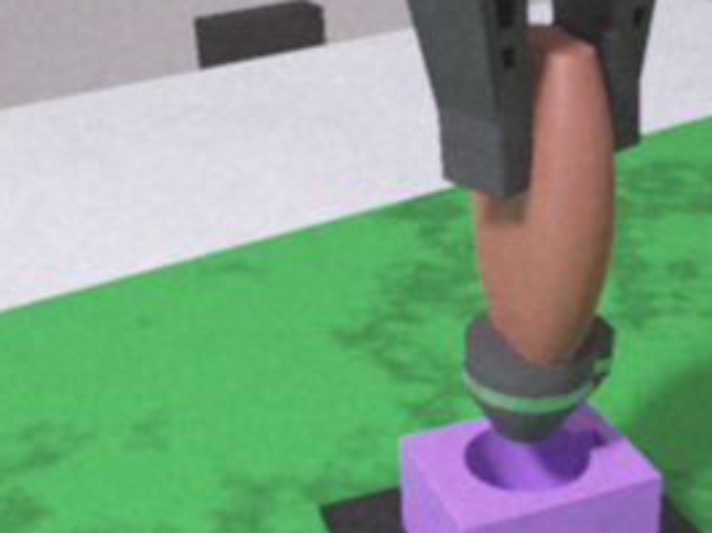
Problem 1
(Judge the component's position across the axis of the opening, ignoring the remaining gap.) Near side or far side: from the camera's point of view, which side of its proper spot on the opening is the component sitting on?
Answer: Far side
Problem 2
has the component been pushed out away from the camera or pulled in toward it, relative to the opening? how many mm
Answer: pushed out away from the camera, 2 mm
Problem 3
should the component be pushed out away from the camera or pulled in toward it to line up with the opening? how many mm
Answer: pulled in toward the camera, 2 mm
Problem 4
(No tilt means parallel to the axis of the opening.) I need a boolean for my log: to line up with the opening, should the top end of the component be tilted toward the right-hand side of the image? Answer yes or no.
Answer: no
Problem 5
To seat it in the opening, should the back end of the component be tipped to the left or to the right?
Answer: left
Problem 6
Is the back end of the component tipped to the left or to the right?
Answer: right
